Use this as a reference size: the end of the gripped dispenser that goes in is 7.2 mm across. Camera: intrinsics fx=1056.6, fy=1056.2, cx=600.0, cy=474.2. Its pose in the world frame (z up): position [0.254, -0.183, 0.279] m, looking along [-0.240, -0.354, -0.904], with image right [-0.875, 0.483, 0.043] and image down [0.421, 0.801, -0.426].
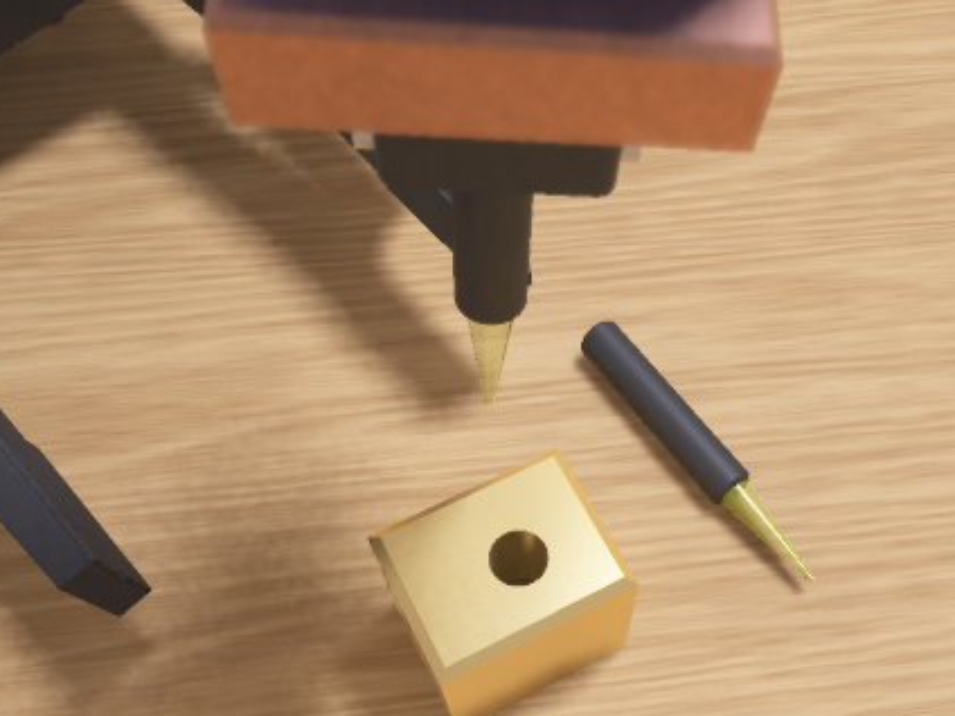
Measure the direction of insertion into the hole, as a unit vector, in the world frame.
[0.00, 0.00, -1.00]
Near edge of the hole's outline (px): [521, 586]

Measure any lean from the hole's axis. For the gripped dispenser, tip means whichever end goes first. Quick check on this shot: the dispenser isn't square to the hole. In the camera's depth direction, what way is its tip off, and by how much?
Toward the camera, 5°

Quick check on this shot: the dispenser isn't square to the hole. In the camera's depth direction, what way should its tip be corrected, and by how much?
Away from the camera, 5°
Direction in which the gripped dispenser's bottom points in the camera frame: [-0.10, 0.51, 0.86]
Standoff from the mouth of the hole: 22 mm

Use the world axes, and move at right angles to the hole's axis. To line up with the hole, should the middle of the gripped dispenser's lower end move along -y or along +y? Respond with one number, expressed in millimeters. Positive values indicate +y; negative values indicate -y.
17
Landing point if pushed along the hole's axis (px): [495, 464]
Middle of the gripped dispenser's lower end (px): [489, 402]

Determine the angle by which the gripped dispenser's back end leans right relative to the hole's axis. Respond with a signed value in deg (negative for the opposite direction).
4

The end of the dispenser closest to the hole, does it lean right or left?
It leans left.
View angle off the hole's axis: 21°
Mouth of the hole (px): [518, 558]

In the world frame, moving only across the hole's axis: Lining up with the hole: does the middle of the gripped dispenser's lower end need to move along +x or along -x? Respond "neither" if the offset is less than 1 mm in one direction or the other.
+x

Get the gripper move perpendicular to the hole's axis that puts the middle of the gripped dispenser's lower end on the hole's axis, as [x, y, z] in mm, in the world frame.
[4.3, 17.2, 0.0]

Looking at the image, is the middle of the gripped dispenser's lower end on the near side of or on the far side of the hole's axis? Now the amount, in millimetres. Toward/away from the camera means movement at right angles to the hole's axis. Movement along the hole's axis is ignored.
18 mm to the far side

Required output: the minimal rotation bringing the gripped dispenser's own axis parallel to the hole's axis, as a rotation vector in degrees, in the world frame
[-3, 5, 0]
